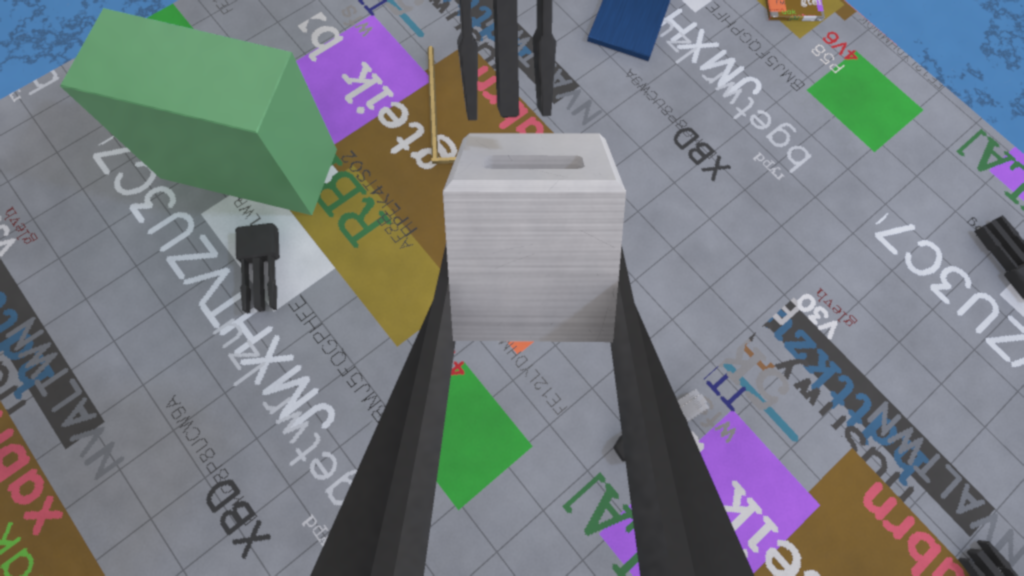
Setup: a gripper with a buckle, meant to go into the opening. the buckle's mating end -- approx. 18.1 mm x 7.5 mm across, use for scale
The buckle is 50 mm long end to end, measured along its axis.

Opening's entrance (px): (533, 161)
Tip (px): (507, 113)
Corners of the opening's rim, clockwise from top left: (485, 155), (581, 155), (585, 168), (481, 168)
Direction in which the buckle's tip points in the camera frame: [0.02, 0.85, 0.53]
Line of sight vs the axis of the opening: 73°
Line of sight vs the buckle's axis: 75°
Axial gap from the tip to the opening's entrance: 8 mm
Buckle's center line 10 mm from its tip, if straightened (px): (507, 59)
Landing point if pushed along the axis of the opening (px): (508, 152)
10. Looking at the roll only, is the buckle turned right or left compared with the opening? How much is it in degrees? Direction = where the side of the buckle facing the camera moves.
9° right
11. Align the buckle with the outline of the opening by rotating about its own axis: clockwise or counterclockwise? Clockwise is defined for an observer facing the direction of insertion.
Clockwise
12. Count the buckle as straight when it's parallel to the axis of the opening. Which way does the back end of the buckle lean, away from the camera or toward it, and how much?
Toward the camera, 3 degrees.
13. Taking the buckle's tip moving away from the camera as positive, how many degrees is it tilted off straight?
3°
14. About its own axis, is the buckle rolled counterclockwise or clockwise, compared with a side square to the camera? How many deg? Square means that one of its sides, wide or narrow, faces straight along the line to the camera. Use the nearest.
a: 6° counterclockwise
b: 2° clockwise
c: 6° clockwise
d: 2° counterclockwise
a
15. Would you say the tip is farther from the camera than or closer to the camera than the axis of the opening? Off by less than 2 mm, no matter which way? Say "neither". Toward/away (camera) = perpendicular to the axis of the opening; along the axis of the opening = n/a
Farther
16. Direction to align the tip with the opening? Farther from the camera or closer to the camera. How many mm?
6 mm closer
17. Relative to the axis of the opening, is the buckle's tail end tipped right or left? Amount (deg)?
1° left
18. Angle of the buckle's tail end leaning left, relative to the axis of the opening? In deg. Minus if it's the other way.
1
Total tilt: 3°
